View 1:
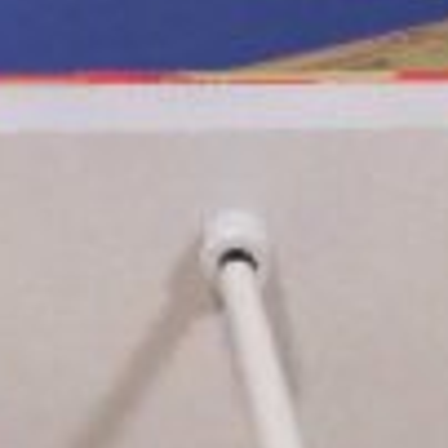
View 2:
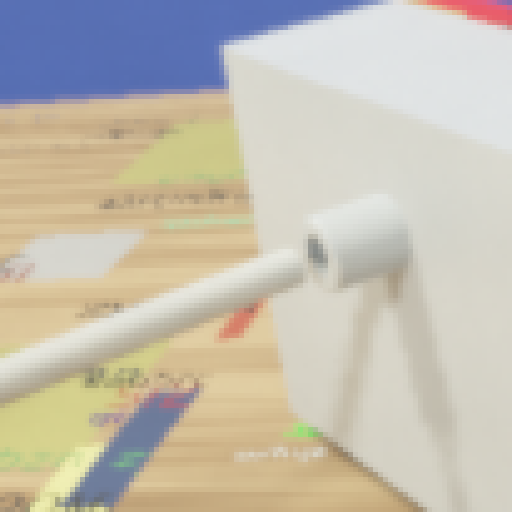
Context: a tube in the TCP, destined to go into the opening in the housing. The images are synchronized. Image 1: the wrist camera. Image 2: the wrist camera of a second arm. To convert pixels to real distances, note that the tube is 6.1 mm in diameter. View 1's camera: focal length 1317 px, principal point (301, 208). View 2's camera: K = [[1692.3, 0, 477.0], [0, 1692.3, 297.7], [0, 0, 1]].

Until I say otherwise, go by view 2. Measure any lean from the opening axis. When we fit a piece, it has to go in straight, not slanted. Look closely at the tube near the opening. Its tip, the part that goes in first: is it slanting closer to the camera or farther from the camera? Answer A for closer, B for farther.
B
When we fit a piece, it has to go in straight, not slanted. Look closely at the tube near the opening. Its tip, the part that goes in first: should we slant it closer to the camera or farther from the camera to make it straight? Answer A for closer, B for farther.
A
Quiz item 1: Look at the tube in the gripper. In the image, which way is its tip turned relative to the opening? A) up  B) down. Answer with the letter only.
A
